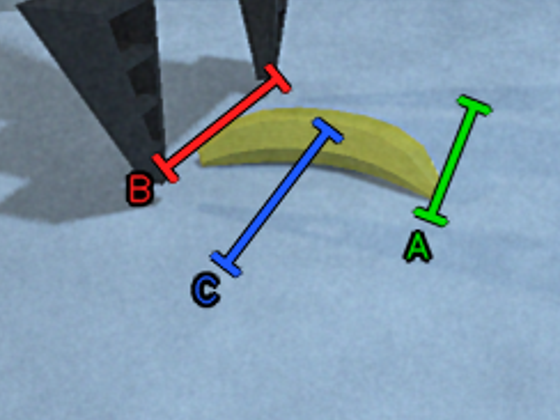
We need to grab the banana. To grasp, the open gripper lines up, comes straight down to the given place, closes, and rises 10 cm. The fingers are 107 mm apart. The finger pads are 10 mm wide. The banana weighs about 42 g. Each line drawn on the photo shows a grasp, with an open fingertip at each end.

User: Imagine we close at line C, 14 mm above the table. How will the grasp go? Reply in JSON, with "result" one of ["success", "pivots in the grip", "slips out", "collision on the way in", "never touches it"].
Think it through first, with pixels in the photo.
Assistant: Open fingertips: (225, 264) and (327, 130)
Way in: a finger hits the banana at (331, 112).
Answer: {"result": "collision on the way in"}
